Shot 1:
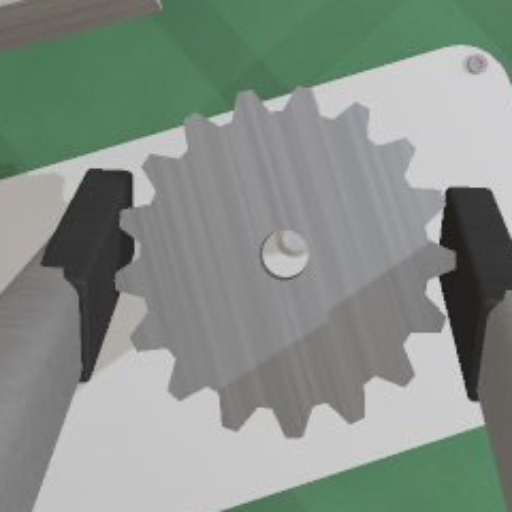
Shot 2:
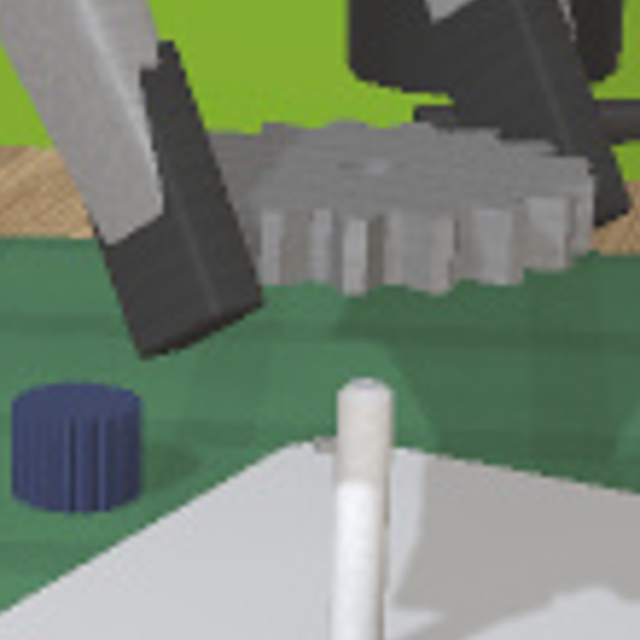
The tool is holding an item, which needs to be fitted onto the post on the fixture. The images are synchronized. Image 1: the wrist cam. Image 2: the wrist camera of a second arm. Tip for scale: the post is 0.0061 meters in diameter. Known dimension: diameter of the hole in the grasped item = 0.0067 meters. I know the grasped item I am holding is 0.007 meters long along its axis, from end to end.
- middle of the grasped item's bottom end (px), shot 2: [367, 234]
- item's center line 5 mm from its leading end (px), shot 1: [284, 254]
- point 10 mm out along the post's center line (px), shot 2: [370, 294]
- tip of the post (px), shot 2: [366, 384]
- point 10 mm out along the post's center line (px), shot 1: [293, 239]
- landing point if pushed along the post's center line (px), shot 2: [361, 378]
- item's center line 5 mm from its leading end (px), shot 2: [369, 188]
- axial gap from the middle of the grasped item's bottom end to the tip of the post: 16.0 mm
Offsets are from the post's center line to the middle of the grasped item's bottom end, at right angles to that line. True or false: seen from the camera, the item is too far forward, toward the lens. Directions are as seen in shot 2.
False
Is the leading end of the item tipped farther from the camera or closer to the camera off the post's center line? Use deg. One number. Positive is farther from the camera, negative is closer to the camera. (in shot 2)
-1
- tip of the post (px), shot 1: [294, 238]
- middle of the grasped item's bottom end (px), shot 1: [285, 253]
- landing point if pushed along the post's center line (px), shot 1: [287, 249]
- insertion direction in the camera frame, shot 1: [0.00, 0.21, 0.98]
